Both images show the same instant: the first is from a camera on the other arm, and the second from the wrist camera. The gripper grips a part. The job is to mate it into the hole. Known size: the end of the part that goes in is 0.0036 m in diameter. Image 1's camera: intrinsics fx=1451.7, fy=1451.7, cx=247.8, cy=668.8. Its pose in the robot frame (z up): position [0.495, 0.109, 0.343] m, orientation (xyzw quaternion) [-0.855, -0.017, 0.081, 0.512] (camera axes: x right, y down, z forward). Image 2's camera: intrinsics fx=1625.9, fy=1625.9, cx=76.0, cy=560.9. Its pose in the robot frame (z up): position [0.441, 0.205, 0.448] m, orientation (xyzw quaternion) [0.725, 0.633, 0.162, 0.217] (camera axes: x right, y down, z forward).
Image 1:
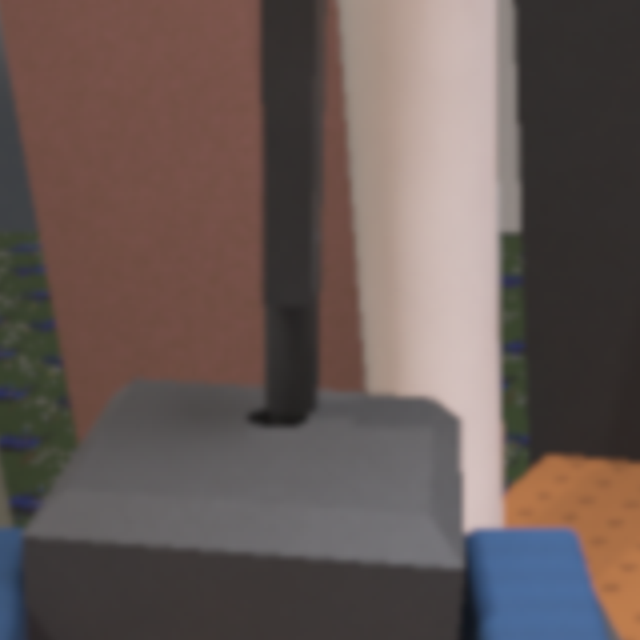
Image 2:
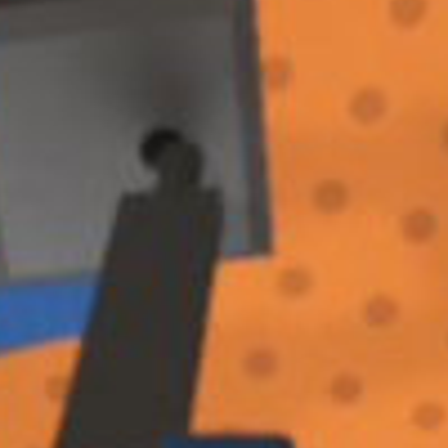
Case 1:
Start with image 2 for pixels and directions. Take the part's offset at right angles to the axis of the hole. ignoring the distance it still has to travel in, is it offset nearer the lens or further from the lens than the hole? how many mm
further from the lens, 0.7 mm

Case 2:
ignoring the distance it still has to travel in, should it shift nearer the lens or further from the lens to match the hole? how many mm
nearer the lens, 0.7 mm

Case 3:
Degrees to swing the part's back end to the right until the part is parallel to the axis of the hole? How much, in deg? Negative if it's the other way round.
7

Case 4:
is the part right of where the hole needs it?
yes

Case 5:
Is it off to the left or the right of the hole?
right

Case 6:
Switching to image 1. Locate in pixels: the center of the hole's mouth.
[277, 418]

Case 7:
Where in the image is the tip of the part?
[291, 406]

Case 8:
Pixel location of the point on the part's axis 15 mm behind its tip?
[293, 182]

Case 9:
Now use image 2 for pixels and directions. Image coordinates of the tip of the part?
[183, 159]

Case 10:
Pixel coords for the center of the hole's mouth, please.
[163, 150]

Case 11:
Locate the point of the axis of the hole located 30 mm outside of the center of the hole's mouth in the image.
[173, 341]

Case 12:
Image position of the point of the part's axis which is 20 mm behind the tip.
[157, 277]

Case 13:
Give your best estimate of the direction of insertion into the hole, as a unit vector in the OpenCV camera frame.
[0.02, -0.64, 0.77]

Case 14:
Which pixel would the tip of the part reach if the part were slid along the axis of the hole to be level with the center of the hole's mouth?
[182, 157]

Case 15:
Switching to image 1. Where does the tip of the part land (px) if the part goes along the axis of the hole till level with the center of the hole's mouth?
[291, 411]

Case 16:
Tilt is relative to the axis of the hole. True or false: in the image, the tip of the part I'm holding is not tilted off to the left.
True

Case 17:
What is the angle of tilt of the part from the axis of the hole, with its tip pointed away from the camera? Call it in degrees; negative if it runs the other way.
7
